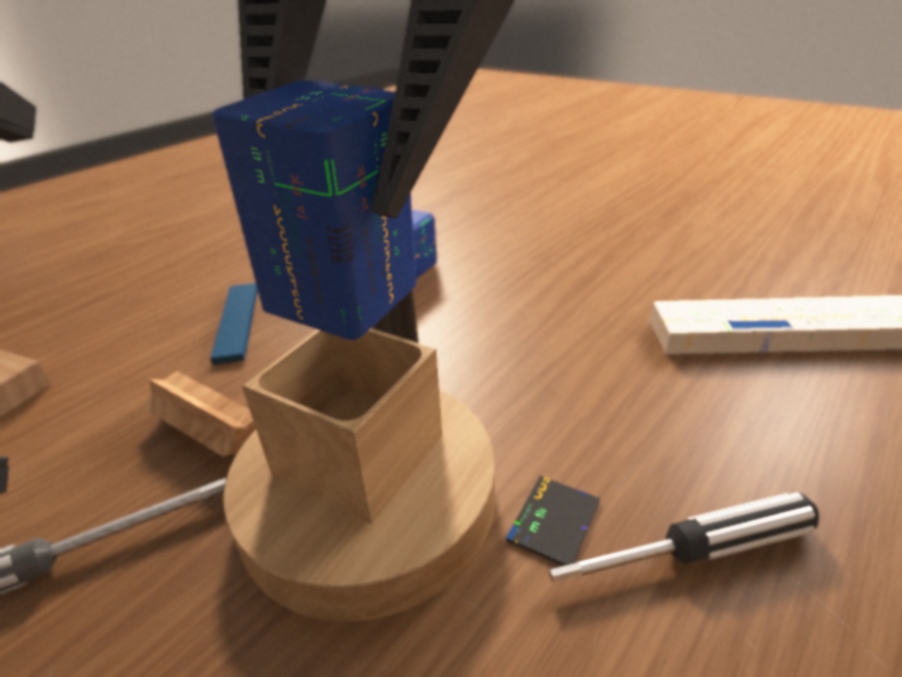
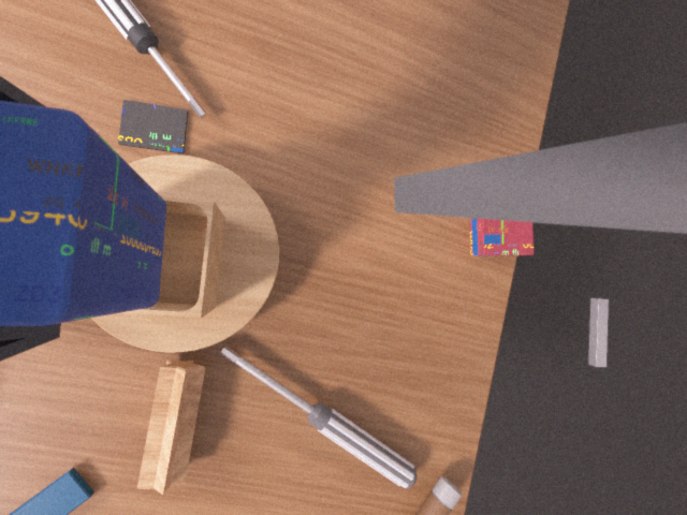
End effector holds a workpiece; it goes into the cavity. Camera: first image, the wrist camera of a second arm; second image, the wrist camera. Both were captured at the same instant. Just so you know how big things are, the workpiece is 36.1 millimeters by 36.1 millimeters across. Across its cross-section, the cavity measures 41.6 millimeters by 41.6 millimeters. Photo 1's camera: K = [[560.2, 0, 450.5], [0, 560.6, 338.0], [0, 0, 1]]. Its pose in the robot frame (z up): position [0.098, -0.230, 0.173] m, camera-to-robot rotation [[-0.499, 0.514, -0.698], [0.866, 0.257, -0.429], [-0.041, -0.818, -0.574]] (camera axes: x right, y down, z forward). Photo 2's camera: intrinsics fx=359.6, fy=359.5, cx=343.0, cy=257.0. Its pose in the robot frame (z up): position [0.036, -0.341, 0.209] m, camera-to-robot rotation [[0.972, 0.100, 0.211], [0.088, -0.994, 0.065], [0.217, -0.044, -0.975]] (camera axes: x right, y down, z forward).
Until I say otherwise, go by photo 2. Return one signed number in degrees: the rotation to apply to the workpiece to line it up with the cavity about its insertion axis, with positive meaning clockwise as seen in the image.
3
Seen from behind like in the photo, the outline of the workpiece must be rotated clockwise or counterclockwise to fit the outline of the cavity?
clockwise
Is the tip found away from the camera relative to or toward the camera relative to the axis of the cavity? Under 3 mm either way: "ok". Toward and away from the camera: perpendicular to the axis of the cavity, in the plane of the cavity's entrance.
away
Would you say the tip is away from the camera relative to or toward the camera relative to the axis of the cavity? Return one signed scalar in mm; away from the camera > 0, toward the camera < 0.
5.8
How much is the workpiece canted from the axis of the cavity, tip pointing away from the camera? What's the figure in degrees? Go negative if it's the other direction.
1
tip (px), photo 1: (341, 297)
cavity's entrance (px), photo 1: (342, 366)
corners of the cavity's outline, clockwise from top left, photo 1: (249, 384), (333, 319), (429, 349), (352, 426)
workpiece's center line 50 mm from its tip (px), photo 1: (316, 134)
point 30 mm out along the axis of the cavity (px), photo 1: (326, 286)
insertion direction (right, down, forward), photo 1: [0.04, 0.82, 0.57]
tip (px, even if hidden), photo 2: (99, 248)
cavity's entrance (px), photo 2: (144, 253)
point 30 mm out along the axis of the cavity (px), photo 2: (111, 247)
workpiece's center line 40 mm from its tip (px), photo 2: (16, 226)
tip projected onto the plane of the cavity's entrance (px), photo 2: (127, 252)
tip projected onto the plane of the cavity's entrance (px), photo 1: (352, 356)
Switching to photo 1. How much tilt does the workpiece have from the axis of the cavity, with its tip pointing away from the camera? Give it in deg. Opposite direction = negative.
3
